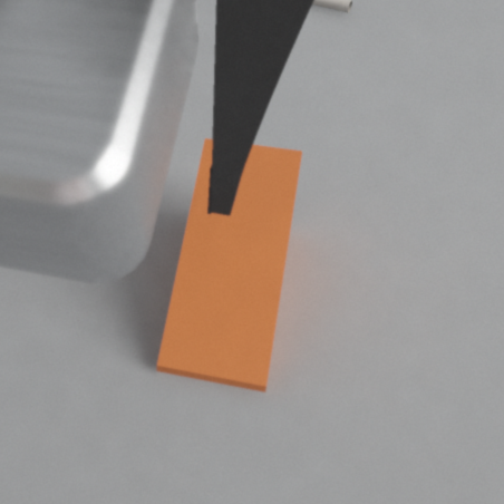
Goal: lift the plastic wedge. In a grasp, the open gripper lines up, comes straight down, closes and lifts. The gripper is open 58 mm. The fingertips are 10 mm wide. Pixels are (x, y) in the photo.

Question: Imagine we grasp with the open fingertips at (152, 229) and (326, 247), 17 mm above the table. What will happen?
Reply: It's held firmly, and lifts cleanly.
